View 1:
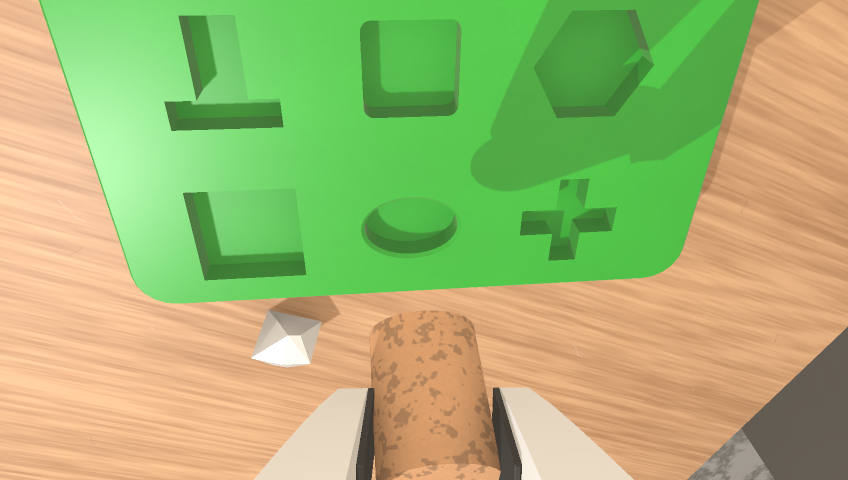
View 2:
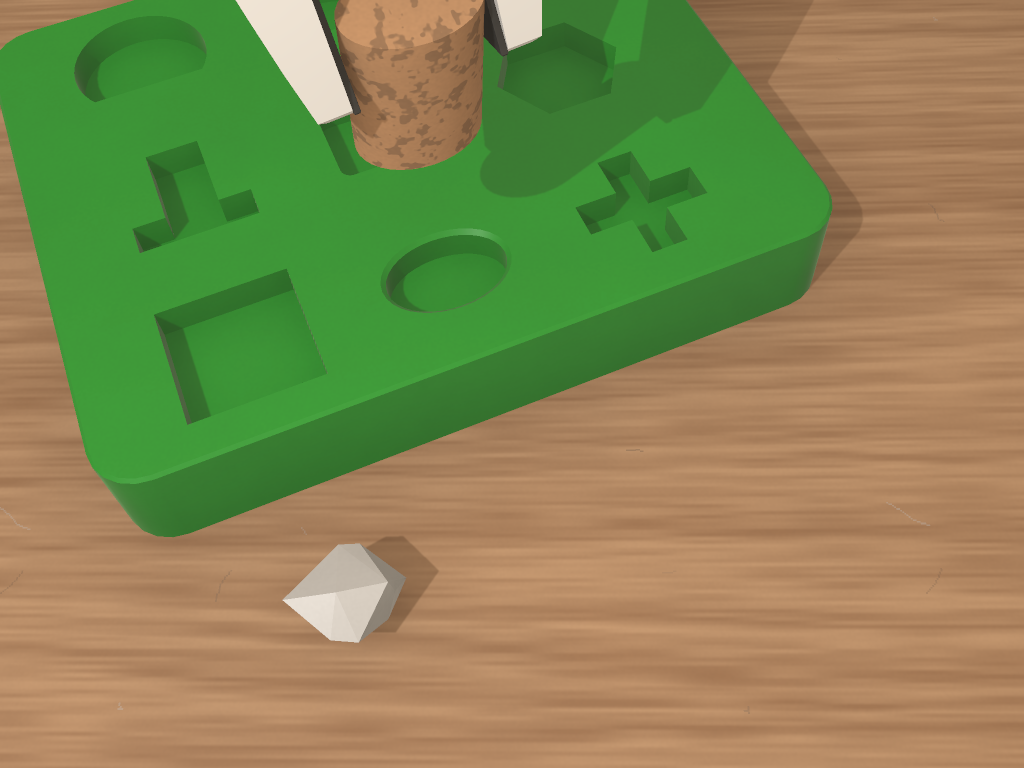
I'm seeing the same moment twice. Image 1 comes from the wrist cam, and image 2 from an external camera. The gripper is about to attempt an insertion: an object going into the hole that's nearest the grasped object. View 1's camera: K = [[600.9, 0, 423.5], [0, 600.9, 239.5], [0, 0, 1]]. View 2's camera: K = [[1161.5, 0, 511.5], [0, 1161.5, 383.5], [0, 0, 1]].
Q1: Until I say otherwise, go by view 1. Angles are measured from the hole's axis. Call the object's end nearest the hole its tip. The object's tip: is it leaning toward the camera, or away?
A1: toward
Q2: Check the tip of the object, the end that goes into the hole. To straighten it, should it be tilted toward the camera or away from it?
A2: Away from it
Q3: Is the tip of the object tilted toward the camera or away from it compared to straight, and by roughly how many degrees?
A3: Toward the camera, 12°
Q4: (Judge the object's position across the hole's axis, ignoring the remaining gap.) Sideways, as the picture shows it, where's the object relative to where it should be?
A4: Too far left
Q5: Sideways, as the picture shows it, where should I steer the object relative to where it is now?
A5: Further right
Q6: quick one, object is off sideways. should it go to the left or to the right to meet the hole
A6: to the right
